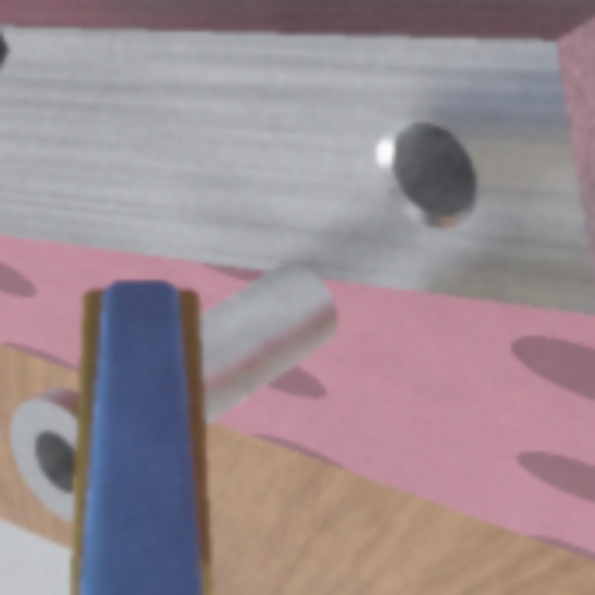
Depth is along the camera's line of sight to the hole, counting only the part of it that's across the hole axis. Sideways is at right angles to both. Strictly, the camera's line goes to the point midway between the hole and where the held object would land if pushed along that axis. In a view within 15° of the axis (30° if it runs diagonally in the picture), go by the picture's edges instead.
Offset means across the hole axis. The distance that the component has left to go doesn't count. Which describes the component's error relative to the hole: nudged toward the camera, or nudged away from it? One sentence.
It's nudged away from the camera.

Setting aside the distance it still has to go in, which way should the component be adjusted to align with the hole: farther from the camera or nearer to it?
Nearer

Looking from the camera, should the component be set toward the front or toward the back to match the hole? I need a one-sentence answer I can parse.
It should be set toward the front.

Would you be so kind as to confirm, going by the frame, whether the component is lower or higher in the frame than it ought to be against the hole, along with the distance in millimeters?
Lower, 3 mm
